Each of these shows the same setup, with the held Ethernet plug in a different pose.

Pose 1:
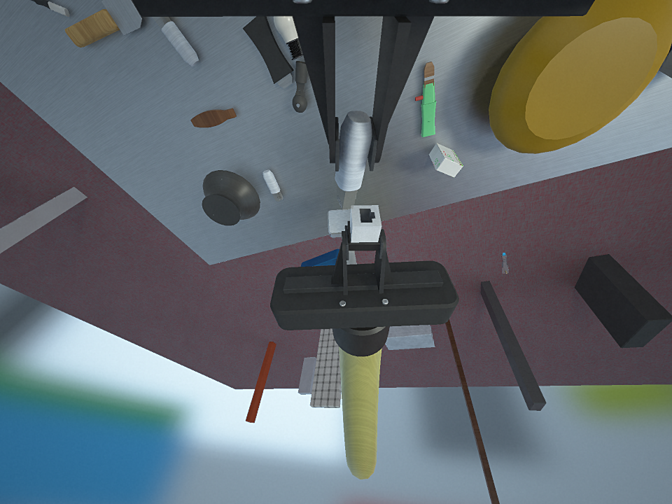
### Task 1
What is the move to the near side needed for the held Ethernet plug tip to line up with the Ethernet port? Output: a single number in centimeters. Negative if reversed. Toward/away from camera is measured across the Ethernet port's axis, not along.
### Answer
-0.35

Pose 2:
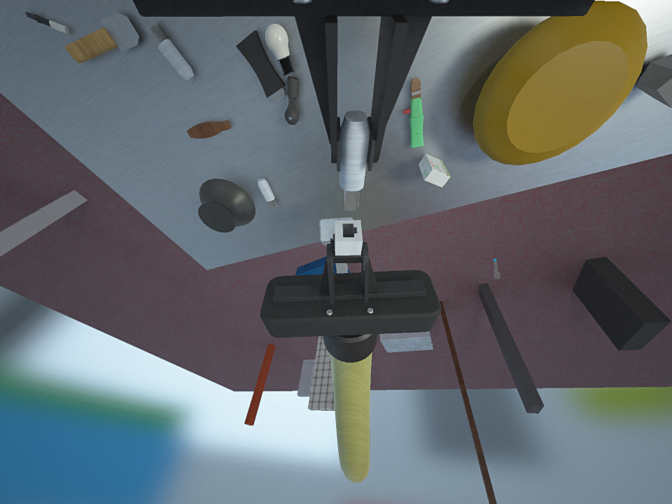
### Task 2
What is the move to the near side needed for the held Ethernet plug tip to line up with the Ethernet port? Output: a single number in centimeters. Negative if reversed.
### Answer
0.00

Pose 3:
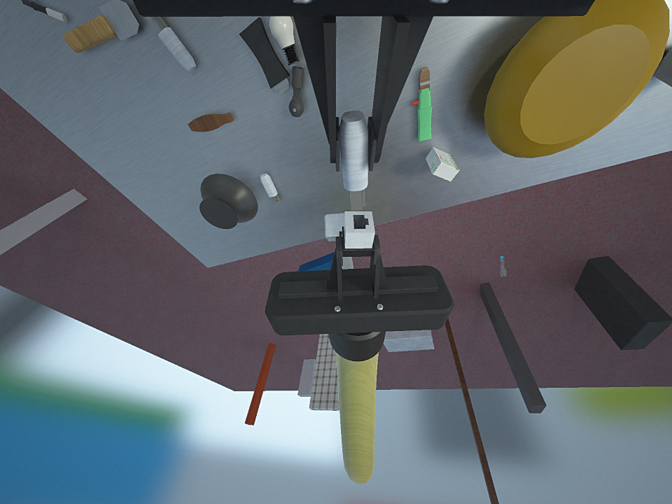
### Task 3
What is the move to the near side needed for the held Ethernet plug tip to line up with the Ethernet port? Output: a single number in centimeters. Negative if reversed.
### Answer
0.02

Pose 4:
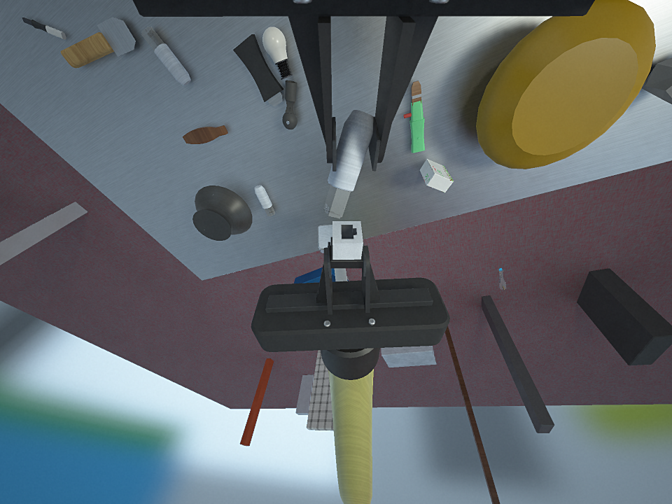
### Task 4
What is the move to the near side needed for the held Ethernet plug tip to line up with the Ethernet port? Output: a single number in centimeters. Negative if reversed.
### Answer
-0.49

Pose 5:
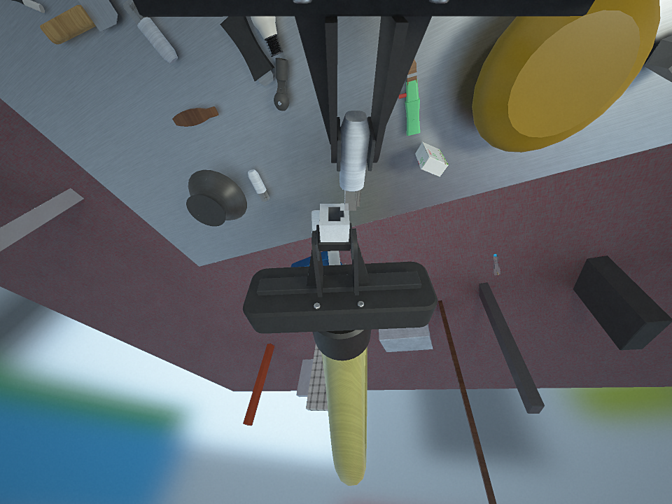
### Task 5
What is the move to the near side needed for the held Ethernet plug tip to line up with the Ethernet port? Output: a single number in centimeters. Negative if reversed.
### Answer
0.16

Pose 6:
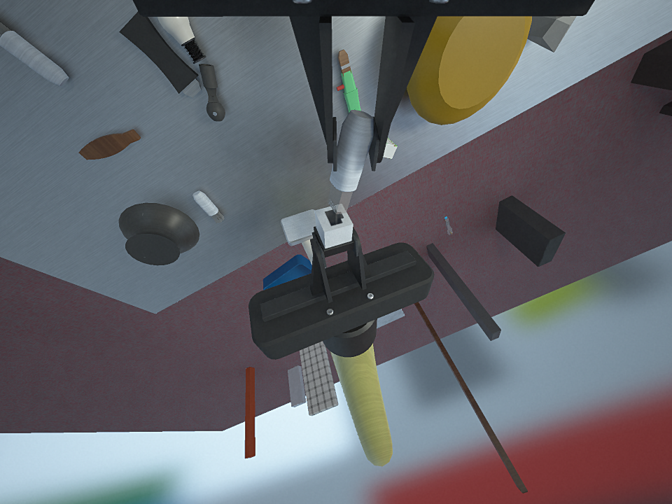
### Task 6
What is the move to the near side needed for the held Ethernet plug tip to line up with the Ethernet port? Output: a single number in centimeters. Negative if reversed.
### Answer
-0.01

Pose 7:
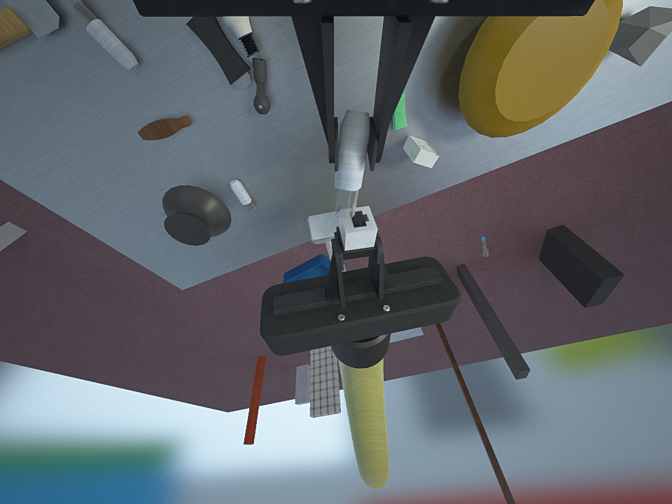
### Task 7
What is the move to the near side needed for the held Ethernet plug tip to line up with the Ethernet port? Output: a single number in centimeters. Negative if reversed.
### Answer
-0.18

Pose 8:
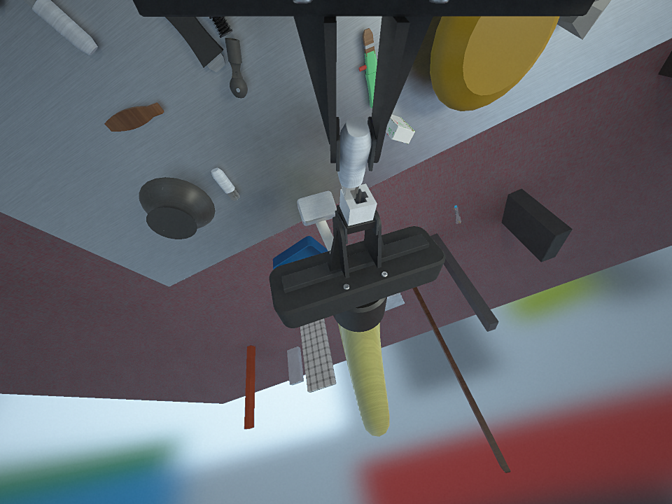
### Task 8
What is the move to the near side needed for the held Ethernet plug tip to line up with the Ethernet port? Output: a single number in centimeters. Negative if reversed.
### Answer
-0.34
